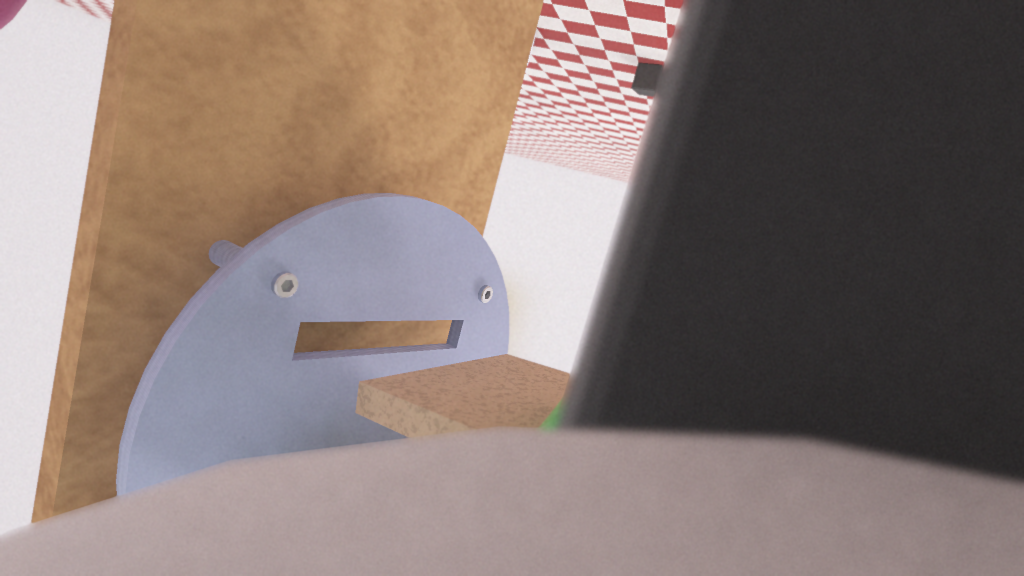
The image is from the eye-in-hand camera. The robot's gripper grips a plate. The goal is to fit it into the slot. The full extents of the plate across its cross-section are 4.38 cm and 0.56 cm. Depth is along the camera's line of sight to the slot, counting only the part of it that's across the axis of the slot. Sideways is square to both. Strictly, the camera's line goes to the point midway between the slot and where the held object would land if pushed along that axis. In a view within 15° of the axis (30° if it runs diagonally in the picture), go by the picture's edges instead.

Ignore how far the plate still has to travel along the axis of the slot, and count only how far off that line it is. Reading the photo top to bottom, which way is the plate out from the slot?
Toward the bottom

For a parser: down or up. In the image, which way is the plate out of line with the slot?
down

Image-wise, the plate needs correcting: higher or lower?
Higher

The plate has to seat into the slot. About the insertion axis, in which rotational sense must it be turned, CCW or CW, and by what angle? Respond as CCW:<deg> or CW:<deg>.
CW:3

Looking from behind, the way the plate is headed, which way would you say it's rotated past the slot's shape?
Counterclockwise.

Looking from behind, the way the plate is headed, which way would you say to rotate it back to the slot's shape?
Clockwise.

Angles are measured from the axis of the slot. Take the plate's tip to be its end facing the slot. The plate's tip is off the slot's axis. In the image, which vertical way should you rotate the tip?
Up

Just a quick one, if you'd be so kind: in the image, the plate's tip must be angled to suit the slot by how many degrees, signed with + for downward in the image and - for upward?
-6°

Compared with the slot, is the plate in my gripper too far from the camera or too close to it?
It's too far from the camera.
